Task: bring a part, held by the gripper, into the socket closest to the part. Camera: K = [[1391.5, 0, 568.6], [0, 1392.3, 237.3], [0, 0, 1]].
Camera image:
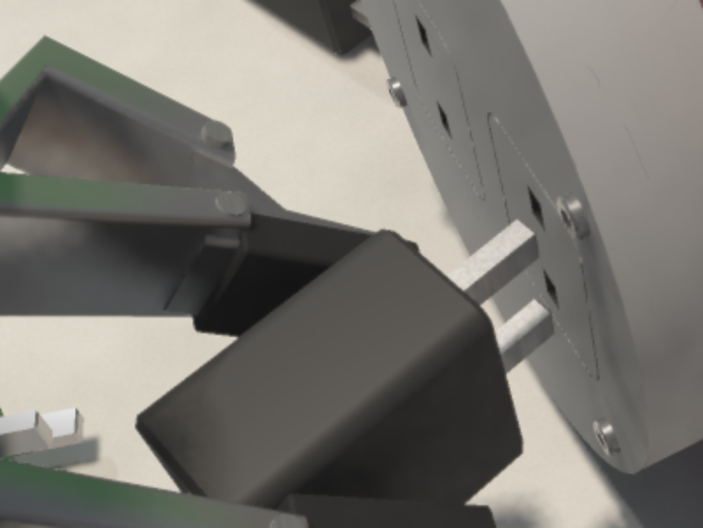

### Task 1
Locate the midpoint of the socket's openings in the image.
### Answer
(544, 250)
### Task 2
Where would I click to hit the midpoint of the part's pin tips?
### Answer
(538, 277)
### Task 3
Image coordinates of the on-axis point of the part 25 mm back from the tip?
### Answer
(420, 374)
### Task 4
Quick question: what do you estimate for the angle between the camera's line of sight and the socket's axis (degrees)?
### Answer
79
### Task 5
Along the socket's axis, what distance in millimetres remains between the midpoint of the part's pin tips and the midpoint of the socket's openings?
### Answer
3.5 mm
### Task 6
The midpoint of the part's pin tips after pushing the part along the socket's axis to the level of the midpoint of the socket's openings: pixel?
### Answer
(558, 268)
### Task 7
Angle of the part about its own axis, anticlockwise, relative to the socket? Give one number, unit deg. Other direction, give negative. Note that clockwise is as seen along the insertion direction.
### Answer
-1
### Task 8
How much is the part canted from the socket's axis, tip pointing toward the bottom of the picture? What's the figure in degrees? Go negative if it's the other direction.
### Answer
-14
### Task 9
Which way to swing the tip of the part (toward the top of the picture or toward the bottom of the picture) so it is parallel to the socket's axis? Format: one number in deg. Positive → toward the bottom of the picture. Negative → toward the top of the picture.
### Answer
14
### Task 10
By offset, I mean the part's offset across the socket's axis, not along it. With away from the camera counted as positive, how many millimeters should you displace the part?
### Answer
4.4 mm
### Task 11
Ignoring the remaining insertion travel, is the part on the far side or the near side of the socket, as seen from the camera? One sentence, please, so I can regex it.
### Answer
It is on the near side.
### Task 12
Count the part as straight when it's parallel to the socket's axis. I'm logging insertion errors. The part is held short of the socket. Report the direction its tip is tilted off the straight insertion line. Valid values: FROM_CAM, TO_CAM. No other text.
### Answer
FROM_CAM
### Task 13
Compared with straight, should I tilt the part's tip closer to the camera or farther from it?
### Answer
Closer to the camera.
